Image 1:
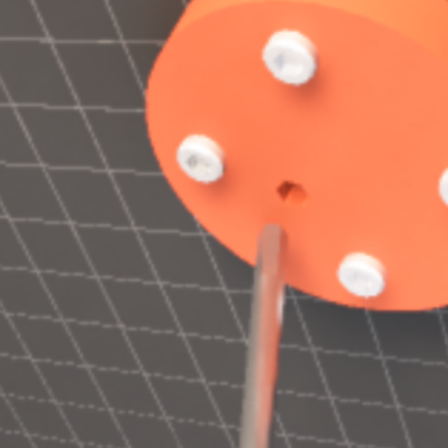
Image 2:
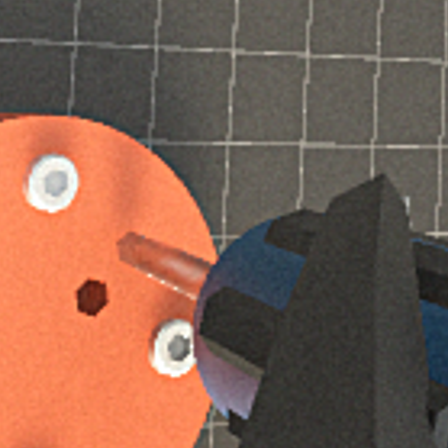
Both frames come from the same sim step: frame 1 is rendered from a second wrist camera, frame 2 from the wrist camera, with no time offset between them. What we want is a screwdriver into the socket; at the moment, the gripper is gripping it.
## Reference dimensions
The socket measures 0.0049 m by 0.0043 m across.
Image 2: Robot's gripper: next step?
Swing the screwdriver's back end 4° up in the image and 19° farther from the camera, pivoting on its tip. Move the screwdriver 6.6 mm down in the image and 2.9 mm closer to the camera. Then guide it straight in.
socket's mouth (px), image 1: (292, 194)
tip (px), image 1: (273, 233)
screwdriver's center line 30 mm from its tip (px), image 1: (259, 398)
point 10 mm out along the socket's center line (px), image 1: (265, 248)
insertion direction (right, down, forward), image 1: [0.39, -0.81, 0.43]
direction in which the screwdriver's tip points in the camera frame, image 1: [0.08, -0.82, 0.57]
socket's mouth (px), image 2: (92, 297)
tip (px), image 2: (131, 247)
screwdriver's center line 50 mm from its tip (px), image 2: (236, 296)
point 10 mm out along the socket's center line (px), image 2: (136, 306)
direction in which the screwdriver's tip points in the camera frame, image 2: [-0.34, 0.10, 0.94]
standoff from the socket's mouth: 1.7 mm
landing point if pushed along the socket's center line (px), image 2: (124, 246)
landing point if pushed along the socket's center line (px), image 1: (277, 224)
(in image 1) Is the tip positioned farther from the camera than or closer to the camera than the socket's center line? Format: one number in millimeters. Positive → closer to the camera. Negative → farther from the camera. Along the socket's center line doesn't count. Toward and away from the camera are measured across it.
-7.2
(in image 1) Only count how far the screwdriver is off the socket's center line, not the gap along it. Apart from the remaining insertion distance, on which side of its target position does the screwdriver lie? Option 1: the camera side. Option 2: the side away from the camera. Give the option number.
2
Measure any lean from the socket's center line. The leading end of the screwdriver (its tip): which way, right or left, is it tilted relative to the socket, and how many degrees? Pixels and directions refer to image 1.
Left, 16°
